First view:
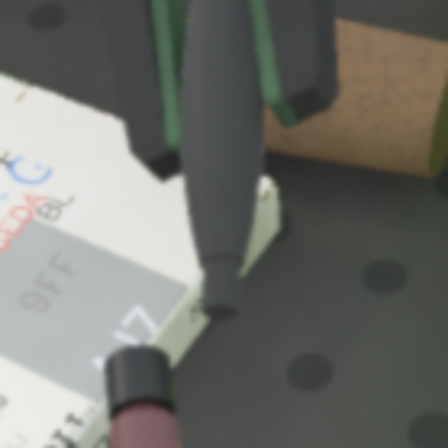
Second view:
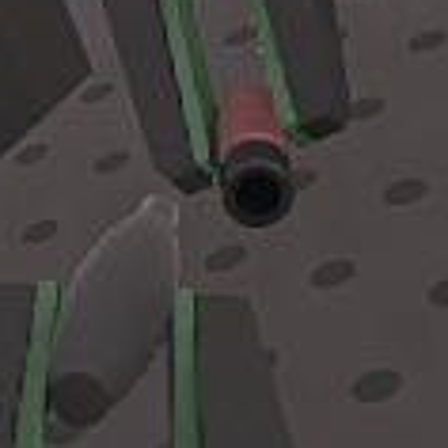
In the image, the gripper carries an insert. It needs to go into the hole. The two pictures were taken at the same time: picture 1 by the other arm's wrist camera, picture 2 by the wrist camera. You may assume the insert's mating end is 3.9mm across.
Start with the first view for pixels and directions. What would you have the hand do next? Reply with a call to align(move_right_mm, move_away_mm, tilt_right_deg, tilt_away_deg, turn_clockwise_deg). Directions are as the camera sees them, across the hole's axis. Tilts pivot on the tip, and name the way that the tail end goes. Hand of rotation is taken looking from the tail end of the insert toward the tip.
align(-9.1, 2.9, -7, 6, 0)

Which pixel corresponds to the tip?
[220, 312]

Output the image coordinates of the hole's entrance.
[136, 359]

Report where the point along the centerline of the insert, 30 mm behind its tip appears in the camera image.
[223, 53]

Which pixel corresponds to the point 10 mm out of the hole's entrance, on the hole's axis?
[128, 276]

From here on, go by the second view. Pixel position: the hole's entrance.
[258, 195]

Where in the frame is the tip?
[159, 213]

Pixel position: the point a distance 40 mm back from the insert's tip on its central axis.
[80, 397]

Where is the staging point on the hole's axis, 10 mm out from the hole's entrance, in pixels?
[263, 238]

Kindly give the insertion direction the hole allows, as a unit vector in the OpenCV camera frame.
[0.05, -0.52, 0.85]

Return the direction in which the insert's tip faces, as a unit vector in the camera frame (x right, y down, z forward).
[0.20, -0.48, 0.86]

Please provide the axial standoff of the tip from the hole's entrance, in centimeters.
0.25 cm

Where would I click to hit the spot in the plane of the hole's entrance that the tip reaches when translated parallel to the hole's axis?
[159, 203]

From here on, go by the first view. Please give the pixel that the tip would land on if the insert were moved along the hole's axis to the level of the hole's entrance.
[223, 334]

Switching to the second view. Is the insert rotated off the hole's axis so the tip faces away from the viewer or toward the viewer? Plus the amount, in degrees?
Away, 3 degrees

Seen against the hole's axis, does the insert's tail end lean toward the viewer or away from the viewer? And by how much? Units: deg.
Toward, 3 degrees

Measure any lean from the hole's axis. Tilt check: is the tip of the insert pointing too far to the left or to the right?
right

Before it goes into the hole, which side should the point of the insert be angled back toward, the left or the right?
It should be angled back toward the left.
